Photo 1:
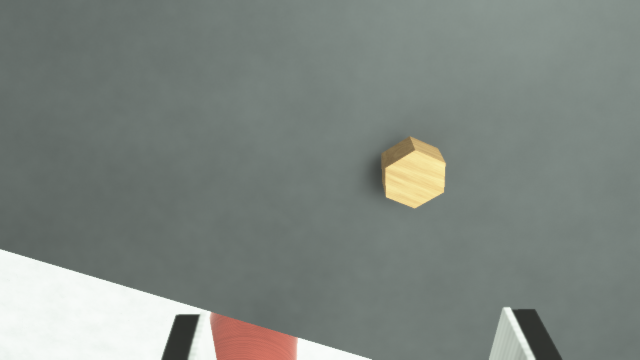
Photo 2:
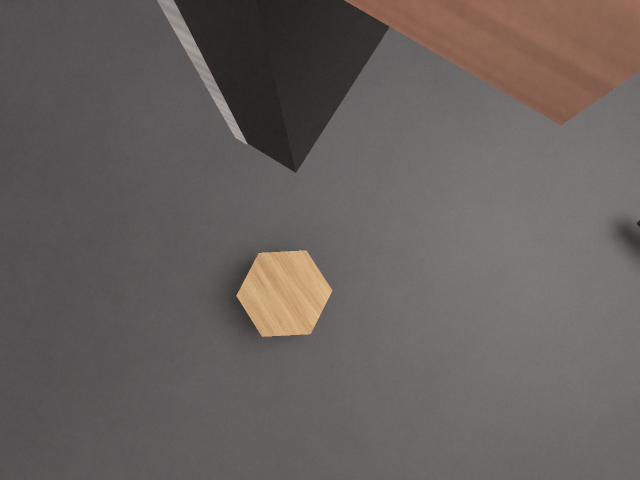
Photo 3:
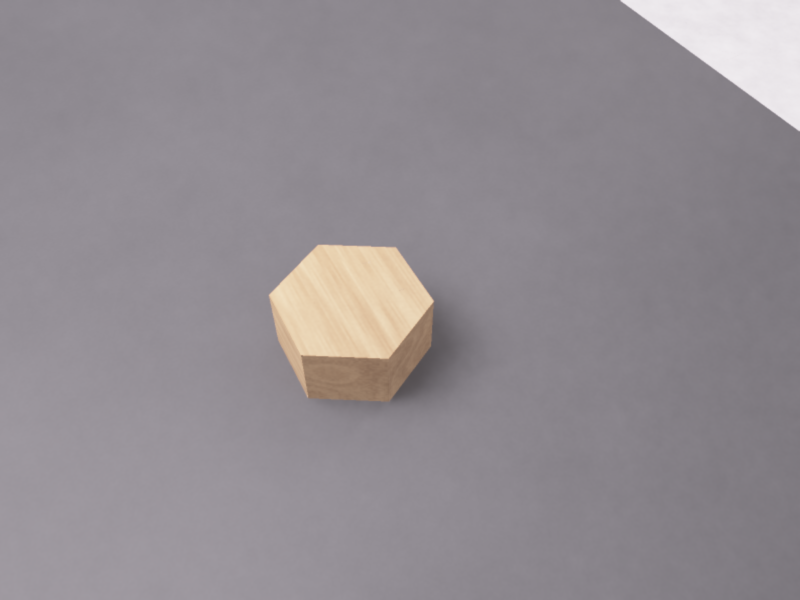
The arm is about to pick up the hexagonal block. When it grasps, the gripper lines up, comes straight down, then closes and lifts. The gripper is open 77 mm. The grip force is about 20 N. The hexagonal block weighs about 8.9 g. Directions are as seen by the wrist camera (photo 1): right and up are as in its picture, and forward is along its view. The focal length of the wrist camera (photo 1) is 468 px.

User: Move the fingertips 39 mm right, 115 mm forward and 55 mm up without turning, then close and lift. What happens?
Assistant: The fingers miss it, and close on air.

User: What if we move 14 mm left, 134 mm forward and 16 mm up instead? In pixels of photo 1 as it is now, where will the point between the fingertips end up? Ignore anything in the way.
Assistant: [312, 226]

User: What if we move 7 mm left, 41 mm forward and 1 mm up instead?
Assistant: [327, 296]
